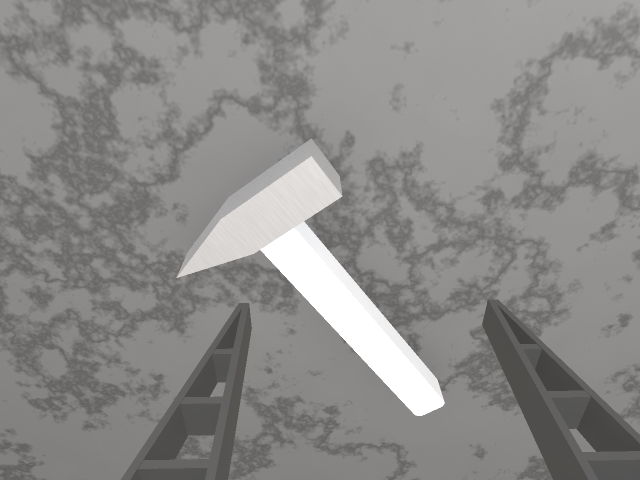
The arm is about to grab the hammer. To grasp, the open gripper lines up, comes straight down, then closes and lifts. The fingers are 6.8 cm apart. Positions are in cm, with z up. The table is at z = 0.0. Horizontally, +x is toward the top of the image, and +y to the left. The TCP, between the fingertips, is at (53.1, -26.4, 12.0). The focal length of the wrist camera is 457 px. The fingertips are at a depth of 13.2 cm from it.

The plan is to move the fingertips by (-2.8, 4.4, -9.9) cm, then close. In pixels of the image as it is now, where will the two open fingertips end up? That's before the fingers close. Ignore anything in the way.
(189, 231) and (324, 229)

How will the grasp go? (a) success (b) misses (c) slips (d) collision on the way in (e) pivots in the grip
a
